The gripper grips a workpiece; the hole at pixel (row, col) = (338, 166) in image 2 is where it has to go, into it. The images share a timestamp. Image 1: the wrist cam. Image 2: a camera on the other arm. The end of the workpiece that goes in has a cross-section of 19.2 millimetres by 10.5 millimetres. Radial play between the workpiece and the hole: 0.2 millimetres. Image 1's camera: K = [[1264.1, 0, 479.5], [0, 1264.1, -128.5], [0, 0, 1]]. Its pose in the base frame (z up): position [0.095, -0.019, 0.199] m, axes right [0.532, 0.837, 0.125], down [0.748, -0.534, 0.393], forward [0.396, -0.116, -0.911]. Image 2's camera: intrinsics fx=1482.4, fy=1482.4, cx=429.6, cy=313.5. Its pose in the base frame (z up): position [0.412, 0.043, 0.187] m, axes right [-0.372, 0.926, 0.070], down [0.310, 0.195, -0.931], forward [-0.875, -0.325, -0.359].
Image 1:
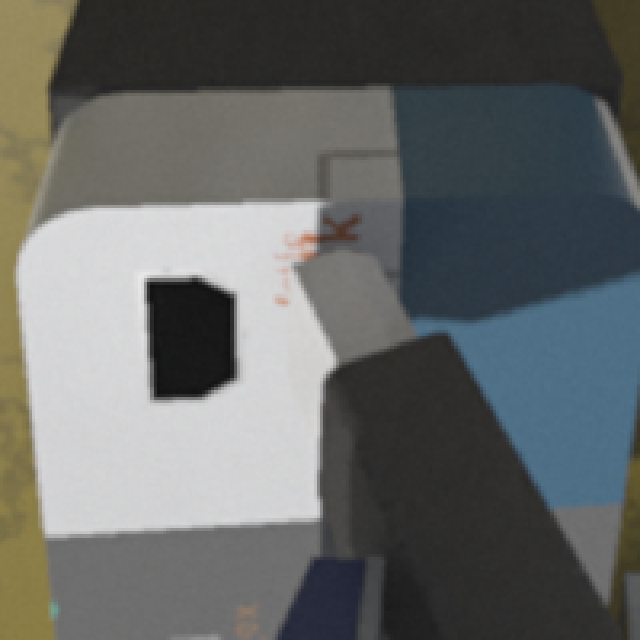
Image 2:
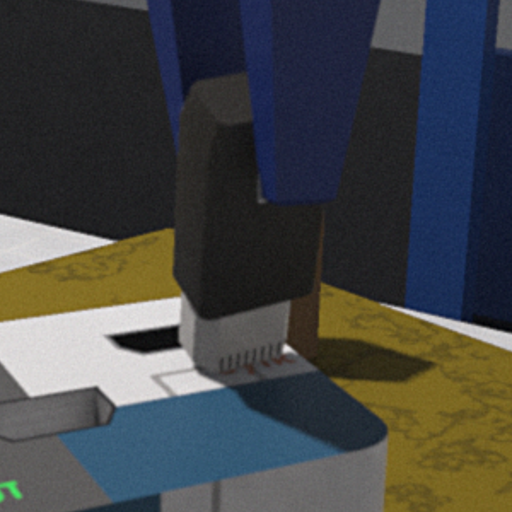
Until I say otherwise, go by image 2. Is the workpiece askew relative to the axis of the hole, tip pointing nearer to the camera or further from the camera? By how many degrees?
further, 21 degrees

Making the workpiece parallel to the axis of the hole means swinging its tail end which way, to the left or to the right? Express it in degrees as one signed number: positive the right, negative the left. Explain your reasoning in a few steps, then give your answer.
Tip at (237,346)
30 mm back along its center line: (248,223)
If it were straight, that would be at (241,193)
The difference has a component of 5.9 px to the right
At about 5.68 px/mm, that's 5.9 / 5.68 = 1.0 mm
Its tail end leans asin(1.0 / 30) = 2° that way, so its tip points to the left
Answer: -2

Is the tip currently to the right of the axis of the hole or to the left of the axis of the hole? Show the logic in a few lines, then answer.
Tip at (237,346), hole at (166,338)
Gap along the axis ≈ 3.5 mm
Pushed straight in, it lands at (237,364)
Its miss has a component of 71.2 px to the right
Scale that way ≈ 5.28 px/mm
Offset = 71.2 / 5.28 = 13.5 mm
Answer: right

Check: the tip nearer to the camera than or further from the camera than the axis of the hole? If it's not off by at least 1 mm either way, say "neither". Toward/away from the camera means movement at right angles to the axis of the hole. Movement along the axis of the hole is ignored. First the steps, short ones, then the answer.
Image 2: tip at (237,346), hole at (166,338)
Image 1: tip at (329,307), hole at (192,339)
Let g be the gap along the axis, d the offset away from image 2's camera, and s the offset to the right in image 2
s ≈ 13.5 mm
In image 2 it looks -1.5 mm out along the axis: 0.92 g + 0.38 d - 0.01 s = -1.5
In image 1 it looks 15.7 mm across the axis (right is positive): -0.95 d + 0.31 s = 15.7
Solving: g = 3.5 mm, d = -12.1 mm
Answer: nearer

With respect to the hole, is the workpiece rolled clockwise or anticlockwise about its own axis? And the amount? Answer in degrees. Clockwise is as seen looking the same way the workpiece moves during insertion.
0 degrees

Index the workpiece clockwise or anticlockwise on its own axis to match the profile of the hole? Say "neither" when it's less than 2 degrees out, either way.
neither
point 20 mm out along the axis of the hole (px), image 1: (177,473)
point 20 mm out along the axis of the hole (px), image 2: (167,241)
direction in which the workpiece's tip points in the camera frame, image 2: [-0.15, 0.73, 0.66]
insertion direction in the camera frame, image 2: [-0.07, 0.93, 0.36]
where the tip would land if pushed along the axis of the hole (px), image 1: (329,286)
